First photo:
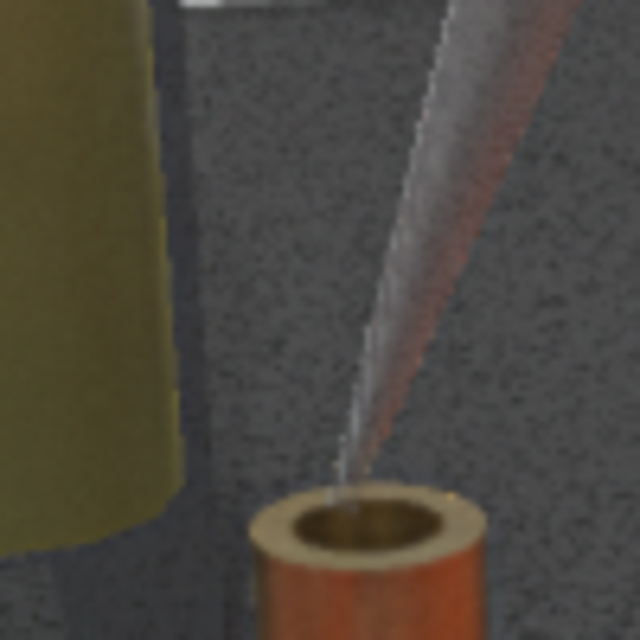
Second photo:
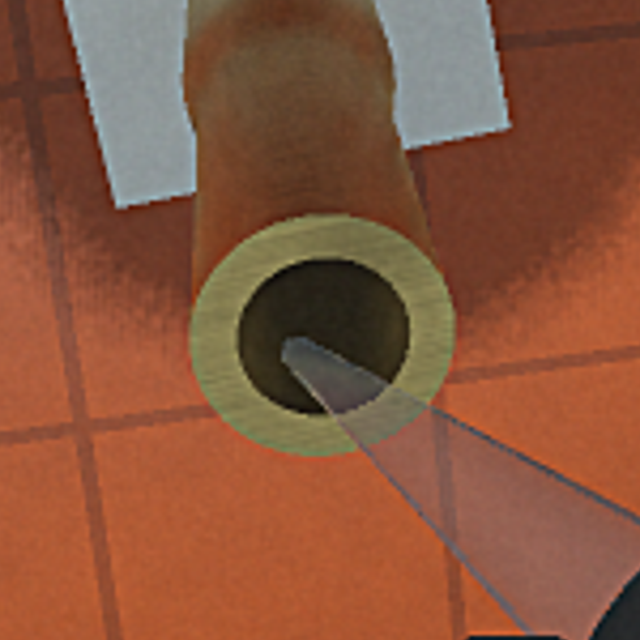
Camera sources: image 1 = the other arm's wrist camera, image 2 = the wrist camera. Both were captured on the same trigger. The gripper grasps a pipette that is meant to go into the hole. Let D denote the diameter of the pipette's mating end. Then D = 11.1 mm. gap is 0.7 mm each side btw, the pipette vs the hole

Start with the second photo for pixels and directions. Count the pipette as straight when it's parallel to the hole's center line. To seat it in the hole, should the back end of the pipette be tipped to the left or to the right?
left
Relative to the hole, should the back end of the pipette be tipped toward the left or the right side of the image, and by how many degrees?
Toward the left side, 21 degrees
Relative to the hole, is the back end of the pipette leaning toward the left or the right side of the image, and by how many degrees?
Toward the right side, 21 degrees
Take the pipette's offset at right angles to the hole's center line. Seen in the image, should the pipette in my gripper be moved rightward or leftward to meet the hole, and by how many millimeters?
Rightward, 2 mm
